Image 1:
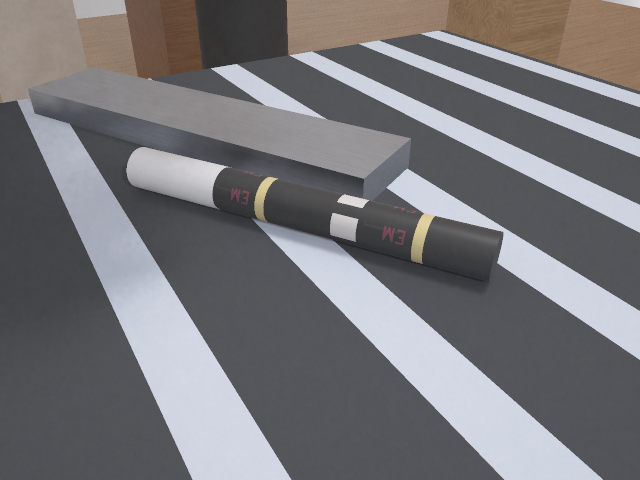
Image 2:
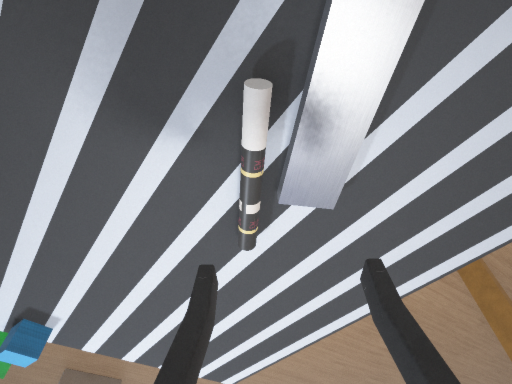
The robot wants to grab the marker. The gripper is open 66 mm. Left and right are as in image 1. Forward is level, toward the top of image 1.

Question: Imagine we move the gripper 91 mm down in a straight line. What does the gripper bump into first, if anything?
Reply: The solid steel bar
